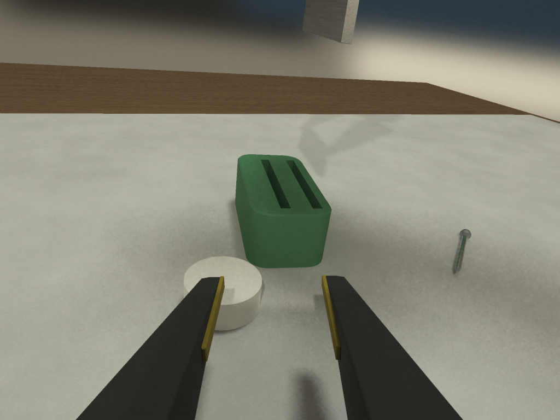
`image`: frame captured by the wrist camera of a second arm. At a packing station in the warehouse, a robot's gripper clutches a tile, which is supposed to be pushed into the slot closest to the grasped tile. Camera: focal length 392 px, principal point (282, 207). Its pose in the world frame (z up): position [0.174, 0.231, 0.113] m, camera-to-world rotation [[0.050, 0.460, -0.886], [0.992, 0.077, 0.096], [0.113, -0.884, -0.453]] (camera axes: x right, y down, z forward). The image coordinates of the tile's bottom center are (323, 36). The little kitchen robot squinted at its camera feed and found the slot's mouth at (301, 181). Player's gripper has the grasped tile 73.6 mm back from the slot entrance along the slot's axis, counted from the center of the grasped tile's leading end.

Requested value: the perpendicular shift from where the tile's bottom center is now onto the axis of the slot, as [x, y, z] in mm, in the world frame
[0.0, 0.0, 0.0]

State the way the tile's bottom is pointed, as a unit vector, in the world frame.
[0.00, 0.00, -1.00]

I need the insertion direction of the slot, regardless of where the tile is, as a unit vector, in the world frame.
[0.00, 0.00, -1.00]

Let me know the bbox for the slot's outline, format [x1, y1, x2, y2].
[285, 160, 322, 208]

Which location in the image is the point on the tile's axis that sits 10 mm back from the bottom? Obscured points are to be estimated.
(326, 12)

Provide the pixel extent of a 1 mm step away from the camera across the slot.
0.7

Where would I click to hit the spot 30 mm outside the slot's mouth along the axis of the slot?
(309, 128)

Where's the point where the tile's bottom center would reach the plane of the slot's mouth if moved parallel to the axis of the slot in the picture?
(301, 181)
